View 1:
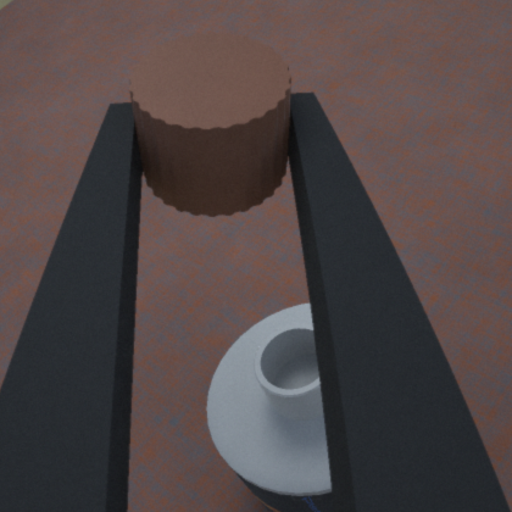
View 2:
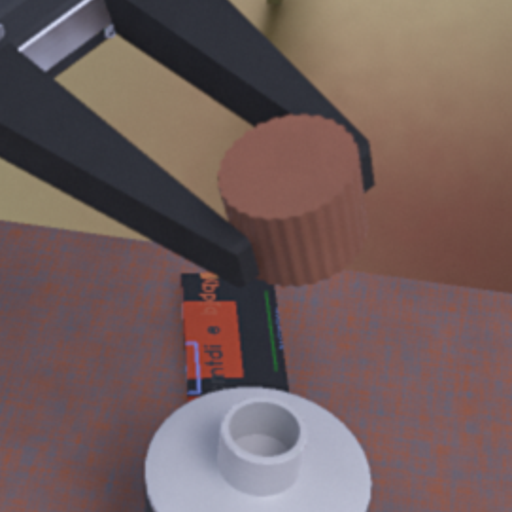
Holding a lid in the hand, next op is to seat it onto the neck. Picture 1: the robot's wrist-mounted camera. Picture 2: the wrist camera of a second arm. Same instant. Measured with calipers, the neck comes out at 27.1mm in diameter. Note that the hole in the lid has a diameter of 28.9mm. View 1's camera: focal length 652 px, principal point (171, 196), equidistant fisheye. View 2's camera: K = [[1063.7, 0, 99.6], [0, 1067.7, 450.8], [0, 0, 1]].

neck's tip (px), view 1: (294, 358)
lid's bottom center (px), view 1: (214, 162)
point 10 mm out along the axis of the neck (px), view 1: (286, 341)
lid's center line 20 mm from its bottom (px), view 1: (210, 92)
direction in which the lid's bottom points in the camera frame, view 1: [0.09, 0.68, 0.73]
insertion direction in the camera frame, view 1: [0.37, 0.68, 0.63]
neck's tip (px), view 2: (264, 428)
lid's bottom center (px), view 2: (301, 235)
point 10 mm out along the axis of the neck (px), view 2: (268, 407)
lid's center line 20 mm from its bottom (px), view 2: (289, 178)
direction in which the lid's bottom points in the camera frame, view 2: [0.29, 0.50, 0.81]
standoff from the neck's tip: 81 mm
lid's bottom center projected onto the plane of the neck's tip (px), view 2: (266, 437)
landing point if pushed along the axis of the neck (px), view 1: (299, 348)

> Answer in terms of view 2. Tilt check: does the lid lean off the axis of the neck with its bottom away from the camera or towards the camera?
away

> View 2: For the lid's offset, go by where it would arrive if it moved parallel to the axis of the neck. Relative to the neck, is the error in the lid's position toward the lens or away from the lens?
Toward the lens

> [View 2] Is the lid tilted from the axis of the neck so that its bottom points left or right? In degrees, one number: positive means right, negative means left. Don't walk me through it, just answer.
+14

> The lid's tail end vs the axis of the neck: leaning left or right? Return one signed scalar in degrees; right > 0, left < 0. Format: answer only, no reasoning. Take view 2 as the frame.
-14

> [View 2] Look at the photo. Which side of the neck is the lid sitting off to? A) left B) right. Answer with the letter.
B

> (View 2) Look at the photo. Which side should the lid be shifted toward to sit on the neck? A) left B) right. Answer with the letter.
A

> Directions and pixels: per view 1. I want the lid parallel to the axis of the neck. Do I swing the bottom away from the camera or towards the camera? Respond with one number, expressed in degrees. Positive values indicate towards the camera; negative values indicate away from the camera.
+8
